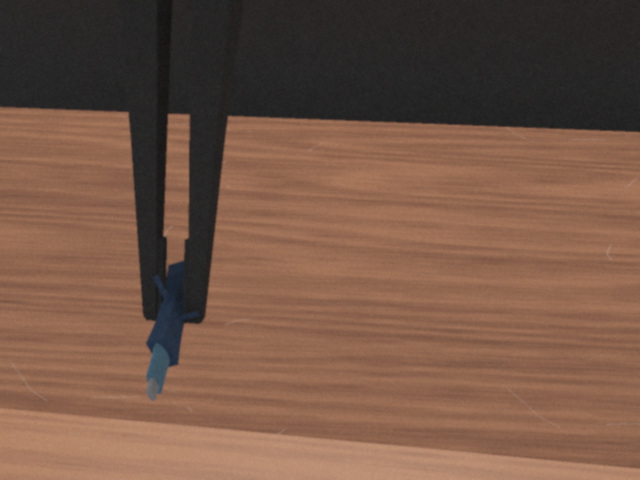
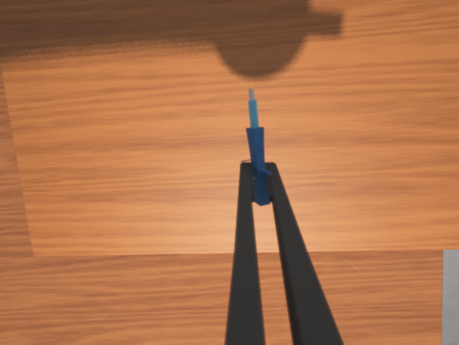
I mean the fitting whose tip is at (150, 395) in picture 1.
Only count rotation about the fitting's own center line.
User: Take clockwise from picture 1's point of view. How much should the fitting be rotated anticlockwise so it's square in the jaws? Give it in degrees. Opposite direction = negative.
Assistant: -17.8

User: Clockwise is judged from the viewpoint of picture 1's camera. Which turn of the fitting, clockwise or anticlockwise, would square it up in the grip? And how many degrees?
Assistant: 17.8° clockwise

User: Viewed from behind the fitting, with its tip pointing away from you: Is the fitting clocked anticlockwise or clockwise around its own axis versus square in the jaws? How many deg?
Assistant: 17.8° clockwise

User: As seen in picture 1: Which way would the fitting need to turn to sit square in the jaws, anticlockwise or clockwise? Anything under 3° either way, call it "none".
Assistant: clockwise
